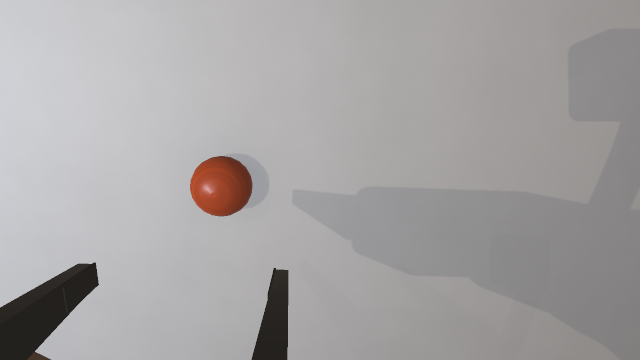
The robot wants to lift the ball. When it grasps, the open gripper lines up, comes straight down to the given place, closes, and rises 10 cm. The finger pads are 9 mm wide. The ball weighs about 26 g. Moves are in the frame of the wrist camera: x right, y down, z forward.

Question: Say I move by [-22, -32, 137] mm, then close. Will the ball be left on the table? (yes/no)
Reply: no
